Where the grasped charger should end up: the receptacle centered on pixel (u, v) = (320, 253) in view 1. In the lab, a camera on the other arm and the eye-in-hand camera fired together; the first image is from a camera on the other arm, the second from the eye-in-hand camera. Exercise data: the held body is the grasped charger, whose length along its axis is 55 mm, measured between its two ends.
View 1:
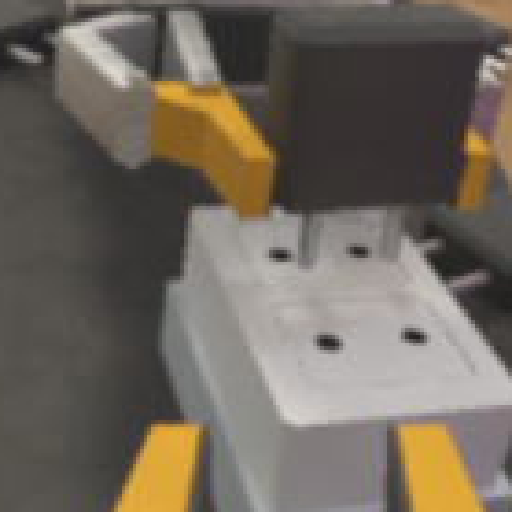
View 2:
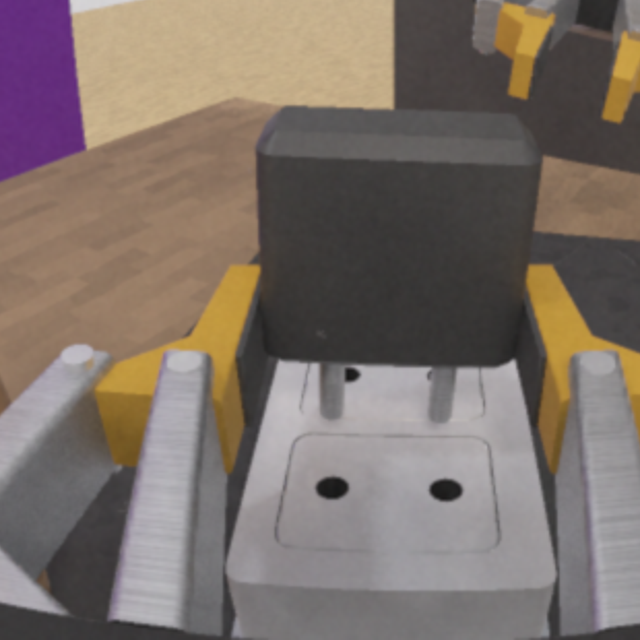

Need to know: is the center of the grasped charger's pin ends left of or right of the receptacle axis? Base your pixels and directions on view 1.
Right
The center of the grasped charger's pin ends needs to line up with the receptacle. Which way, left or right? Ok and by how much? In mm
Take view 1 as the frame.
Left, 6.4 mm
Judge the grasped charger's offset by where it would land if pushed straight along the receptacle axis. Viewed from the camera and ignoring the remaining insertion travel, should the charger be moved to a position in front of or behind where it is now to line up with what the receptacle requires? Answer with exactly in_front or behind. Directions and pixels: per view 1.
behind
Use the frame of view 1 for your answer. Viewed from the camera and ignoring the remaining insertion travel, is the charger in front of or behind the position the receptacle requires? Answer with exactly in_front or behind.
in_front
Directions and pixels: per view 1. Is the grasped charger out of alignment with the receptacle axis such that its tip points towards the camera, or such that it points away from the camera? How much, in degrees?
Towards, 1 degree
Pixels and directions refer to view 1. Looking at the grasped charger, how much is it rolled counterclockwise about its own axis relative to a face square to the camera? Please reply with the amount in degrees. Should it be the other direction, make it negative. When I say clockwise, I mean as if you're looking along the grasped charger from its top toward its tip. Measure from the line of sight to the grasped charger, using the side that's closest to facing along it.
26
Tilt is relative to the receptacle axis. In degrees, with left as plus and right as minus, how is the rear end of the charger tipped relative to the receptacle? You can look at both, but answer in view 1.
+3°
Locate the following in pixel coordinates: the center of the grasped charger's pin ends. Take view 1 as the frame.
[347, 262]
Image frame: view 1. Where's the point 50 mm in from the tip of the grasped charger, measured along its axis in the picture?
[379, 38]
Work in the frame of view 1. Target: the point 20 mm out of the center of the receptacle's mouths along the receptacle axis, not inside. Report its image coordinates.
[334, 175]
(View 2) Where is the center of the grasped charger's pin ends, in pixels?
[385, 416]
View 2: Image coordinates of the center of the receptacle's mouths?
[389, 489]
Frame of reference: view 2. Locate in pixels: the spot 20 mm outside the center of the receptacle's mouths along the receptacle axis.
[388, 398]
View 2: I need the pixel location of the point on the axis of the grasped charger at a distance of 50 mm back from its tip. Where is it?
[398, 153]
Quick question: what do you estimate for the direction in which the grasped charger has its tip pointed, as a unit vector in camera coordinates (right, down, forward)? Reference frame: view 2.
[-0.04, 0.93, 0.37]
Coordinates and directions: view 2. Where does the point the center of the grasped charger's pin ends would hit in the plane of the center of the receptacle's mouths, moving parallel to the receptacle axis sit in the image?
[385, 439]
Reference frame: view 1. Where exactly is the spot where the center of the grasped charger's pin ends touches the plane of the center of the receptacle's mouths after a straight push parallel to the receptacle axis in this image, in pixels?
[343, 284]
